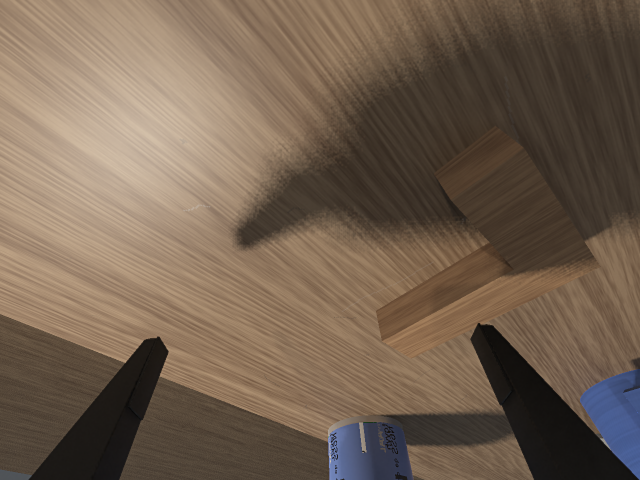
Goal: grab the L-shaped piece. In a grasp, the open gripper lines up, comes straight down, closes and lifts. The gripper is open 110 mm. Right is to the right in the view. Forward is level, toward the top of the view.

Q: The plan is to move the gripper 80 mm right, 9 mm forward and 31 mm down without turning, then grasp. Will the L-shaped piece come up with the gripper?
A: Yes.

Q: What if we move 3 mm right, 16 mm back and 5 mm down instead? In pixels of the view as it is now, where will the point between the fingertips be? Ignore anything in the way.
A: [325, 349]

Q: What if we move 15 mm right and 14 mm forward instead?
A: [366, 311]

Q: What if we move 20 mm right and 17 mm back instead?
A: [370, 361]

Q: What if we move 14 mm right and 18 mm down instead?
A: [354, 298]
